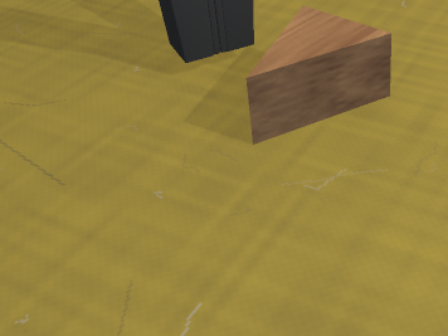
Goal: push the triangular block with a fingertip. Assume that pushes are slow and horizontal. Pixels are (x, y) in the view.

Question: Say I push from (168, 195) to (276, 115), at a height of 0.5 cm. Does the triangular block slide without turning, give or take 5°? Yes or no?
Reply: Yes
